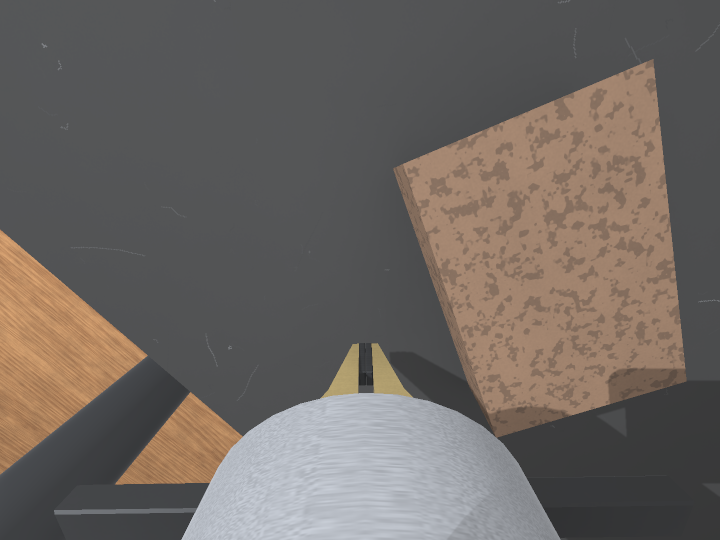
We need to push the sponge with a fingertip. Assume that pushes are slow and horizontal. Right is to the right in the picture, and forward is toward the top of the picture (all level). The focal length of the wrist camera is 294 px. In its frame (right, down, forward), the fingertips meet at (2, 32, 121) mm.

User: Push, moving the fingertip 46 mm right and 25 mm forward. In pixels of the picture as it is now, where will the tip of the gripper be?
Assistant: (484, 291)

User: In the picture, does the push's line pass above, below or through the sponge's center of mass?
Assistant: Through it

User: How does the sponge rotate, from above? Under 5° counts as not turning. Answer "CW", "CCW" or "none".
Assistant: none
